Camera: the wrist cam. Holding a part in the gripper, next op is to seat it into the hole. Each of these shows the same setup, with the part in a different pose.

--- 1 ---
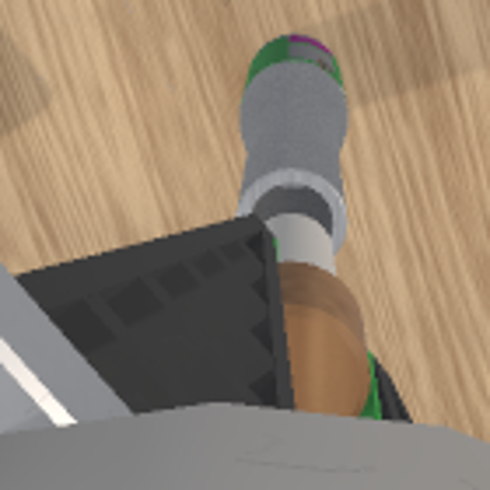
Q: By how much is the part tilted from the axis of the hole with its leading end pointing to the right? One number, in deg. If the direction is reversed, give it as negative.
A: 0
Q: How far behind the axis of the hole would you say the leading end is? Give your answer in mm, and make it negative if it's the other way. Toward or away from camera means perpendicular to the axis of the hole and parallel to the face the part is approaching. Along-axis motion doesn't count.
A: 0
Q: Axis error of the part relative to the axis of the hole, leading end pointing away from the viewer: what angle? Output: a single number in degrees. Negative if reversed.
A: 0
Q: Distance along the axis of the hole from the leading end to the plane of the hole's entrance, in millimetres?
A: 14 mm

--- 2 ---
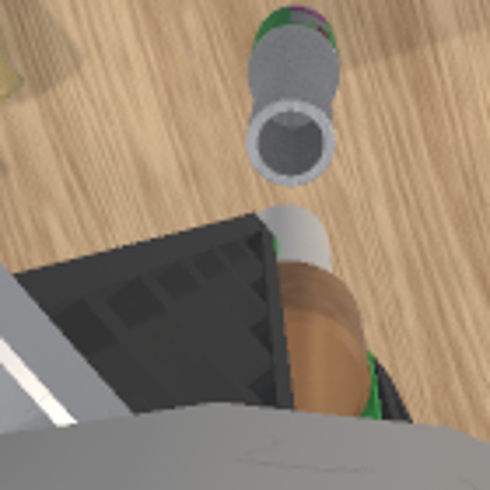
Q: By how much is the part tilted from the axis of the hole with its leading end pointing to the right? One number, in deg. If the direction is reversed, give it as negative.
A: -1
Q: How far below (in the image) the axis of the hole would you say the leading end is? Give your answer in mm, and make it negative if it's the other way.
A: 0
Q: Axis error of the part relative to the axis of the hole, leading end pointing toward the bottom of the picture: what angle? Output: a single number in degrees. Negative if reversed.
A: -2
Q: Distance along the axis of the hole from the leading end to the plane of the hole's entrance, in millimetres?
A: Hard to tell when looking along the axis: probably 45 to 68 mm. A look from the side would help.

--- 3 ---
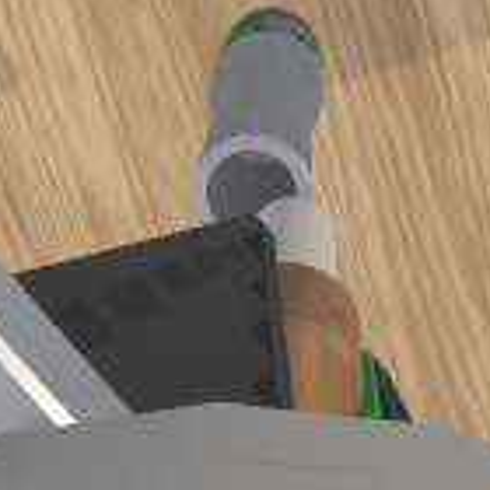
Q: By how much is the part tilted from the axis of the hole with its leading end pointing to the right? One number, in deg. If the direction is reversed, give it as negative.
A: 1
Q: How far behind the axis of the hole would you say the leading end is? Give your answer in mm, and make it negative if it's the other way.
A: 5
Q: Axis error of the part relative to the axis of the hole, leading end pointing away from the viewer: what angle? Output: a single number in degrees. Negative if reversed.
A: -5
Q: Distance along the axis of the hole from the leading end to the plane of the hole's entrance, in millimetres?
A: 2 mm

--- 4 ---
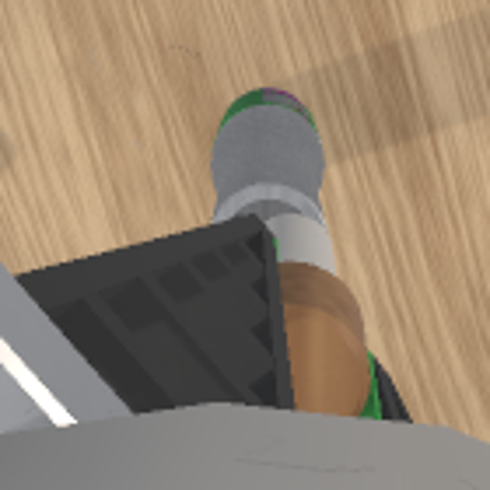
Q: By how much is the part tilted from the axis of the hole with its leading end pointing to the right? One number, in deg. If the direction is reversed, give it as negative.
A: 2
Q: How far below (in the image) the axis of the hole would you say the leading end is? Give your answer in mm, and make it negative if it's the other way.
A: 1
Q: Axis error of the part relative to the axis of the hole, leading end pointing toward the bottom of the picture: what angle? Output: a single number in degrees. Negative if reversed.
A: -6
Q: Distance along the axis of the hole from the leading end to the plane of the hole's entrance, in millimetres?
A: Hard to tell when looking along the axis: probably 0 to 7 mm. A look from the side would help.

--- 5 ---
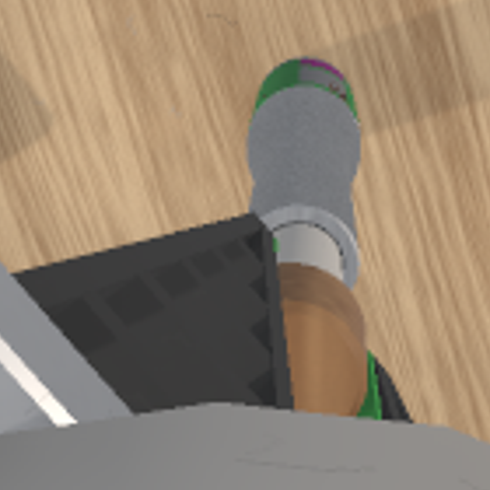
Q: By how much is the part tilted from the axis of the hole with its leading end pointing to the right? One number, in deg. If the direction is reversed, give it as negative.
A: 1
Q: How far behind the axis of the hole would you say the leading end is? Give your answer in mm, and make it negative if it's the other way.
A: 0
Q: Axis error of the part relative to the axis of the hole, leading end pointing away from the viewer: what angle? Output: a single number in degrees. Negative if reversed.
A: 2
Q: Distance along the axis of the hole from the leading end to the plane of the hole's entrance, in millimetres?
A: 0 mm

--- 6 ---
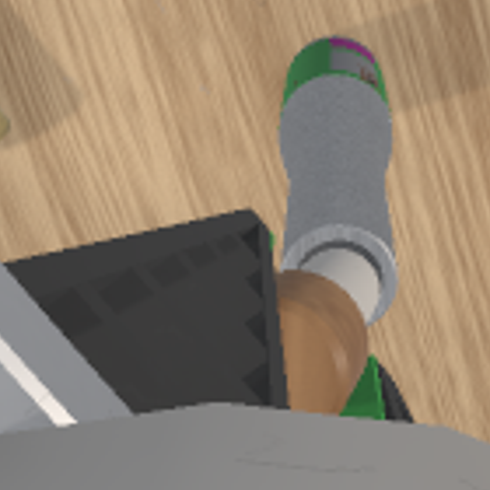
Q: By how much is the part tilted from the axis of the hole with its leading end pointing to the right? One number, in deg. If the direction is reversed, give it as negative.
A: 10
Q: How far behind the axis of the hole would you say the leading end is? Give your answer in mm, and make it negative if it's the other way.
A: 0
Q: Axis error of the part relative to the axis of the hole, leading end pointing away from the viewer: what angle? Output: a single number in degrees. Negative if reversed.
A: 11
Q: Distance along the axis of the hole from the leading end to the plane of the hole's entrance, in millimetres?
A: 3 mm

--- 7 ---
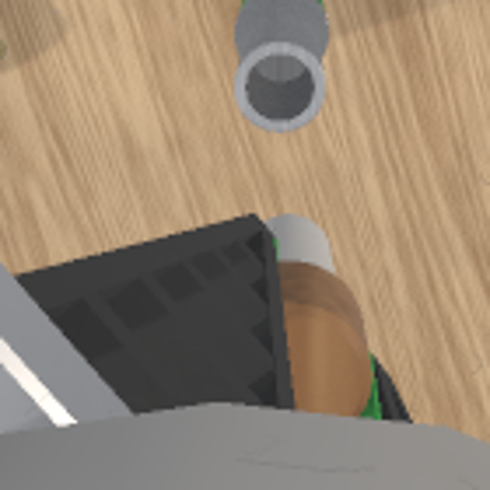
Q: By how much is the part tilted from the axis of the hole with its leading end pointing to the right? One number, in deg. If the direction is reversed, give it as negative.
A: 0
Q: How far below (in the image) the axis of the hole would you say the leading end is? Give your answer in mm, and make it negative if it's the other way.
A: 14
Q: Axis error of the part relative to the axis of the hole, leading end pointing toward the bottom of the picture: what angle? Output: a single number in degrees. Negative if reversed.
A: 0
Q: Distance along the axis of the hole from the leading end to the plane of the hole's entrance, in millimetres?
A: Hard to tell when looking along the axis: probably 41 to 64 mm. A look from the side would help.

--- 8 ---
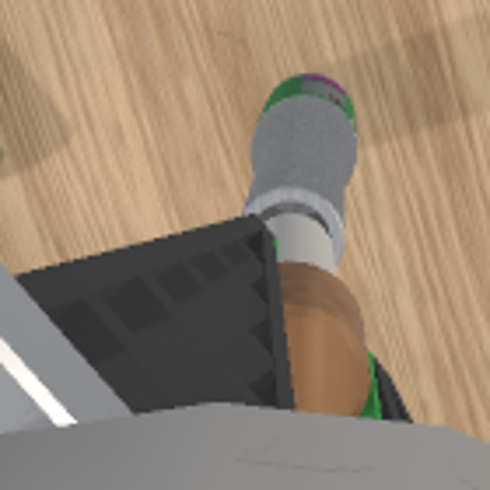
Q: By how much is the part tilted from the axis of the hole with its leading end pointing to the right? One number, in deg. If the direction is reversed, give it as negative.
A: -2
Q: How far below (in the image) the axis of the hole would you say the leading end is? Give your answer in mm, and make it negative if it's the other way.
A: -3
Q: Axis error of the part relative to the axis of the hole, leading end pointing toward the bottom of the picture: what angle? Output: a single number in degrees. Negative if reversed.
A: -3
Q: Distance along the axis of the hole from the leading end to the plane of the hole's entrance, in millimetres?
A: Hard to tell when looking along the axis: probably 5 to 25 mm. A look from the side would help.
